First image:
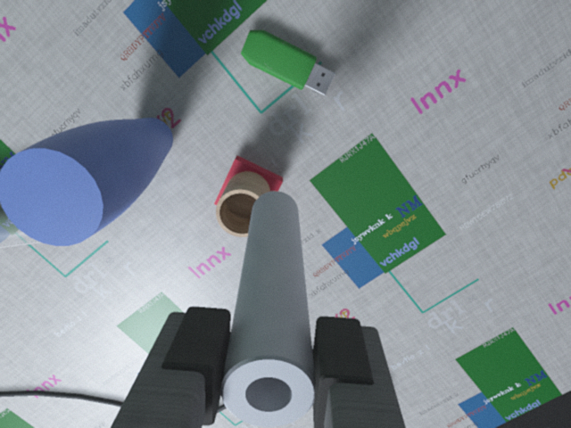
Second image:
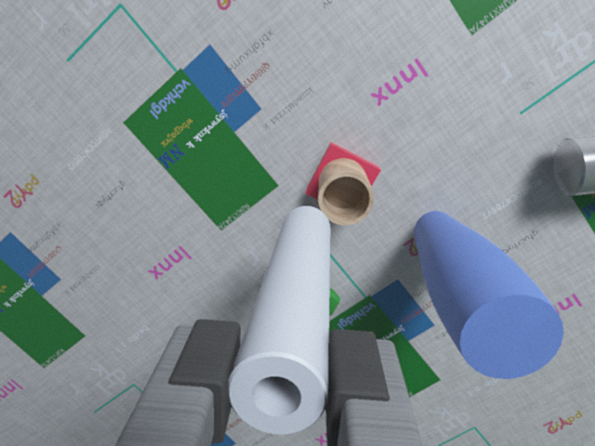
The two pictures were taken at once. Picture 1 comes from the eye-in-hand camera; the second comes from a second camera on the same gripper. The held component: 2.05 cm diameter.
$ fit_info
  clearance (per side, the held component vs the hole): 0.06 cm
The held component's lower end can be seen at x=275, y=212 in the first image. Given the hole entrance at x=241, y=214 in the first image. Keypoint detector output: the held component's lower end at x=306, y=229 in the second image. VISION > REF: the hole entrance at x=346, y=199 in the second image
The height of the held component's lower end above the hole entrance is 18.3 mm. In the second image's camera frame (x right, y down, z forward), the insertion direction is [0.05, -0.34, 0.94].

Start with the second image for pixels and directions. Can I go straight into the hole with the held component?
No. Move the held component 18.0 mm to the right and 6.9 mm toward the viewer. Then slide it straight in.
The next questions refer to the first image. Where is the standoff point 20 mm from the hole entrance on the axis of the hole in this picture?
x=236, y=230
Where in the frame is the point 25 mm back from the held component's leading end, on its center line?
x=274, y=237
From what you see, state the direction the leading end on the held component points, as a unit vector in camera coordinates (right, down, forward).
[-0.01, -0.39, 0.92]
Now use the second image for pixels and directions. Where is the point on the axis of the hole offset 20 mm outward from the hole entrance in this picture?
x=348, y=213
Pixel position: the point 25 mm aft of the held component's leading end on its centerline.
x=302, y=251
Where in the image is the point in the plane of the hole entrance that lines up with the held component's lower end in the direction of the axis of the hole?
x=307, y=215
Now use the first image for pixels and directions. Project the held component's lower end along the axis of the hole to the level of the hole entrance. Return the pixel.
x=276, y=198
